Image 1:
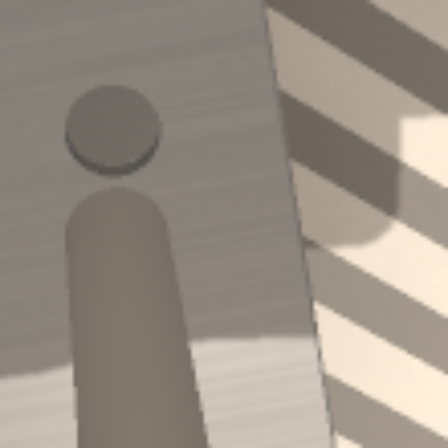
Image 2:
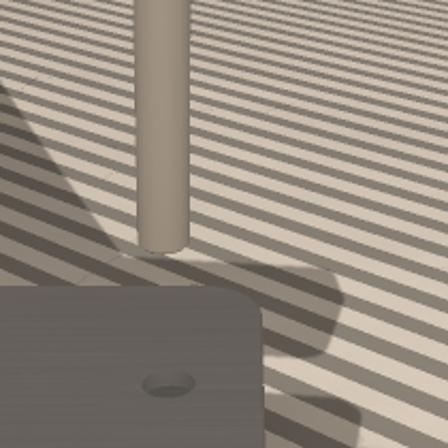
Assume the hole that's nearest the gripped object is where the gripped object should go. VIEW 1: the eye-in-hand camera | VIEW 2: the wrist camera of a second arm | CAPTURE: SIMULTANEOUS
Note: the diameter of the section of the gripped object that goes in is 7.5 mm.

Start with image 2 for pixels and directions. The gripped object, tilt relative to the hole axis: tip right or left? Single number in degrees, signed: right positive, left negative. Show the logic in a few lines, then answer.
Tip at (163, 244)
30 mm back along its center line: (162, 42)
If it were straight, that would be at (156, 39)
The difference has a component of 5.8 px right
At about 7.56 px/mm, that's 5.8 / 7.56 = 0.8 mm
Its tail end leans asin(0.8 / 30) = 2° that way, so its tip points left
Answer: -2

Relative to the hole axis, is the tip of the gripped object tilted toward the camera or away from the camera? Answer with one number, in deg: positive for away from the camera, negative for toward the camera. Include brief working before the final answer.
Tip at (163, 244)
30 mm back along its center line: (162, 42)
If it were straight, that would be at (156, 39)
The difference has a component of 2.6 px toward the camera
At about 1.95 px/mm, that's 2.6 / 1.95 = 1.3 mm
Its tail end leans asin(1.3 / 30) = 2° that way, so its tip points away from the camera
Answer: 2
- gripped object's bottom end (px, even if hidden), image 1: (116, 233)
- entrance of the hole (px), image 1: (112, 131)
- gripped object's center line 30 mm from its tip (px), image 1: (142, 437)
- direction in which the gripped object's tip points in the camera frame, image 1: [-0.13, -0.46, 0.88]
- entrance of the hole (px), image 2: (168, 384)
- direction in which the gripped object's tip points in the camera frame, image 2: [-0.05, 0.89, 0.45]
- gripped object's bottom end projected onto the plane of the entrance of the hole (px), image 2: (168, 384)
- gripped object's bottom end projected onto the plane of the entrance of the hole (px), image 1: (112, 132)
